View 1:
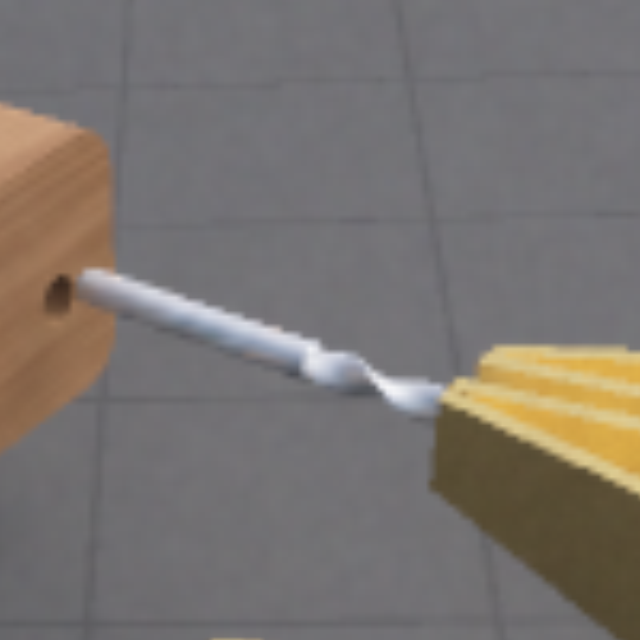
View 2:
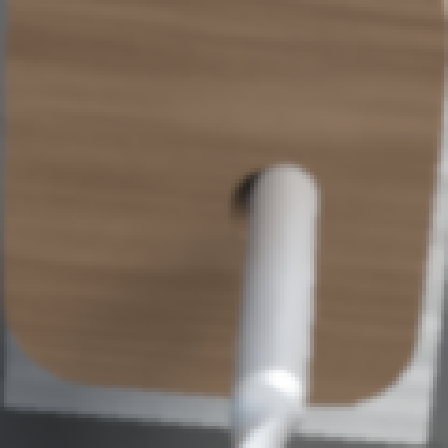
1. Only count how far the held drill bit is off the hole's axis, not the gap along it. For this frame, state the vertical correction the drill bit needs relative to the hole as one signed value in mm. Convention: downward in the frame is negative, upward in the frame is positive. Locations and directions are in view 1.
-2.1 mm

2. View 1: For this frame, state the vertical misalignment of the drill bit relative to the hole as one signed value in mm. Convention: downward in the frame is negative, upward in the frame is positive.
+2.1 mm

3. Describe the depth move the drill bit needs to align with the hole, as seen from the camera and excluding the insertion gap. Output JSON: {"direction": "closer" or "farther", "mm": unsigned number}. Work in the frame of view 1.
{"direction": "farther", "mm": 0.8}

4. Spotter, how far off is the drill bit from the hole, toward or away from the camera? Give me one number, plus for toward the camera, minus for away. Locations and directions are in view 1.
+0.8 mm
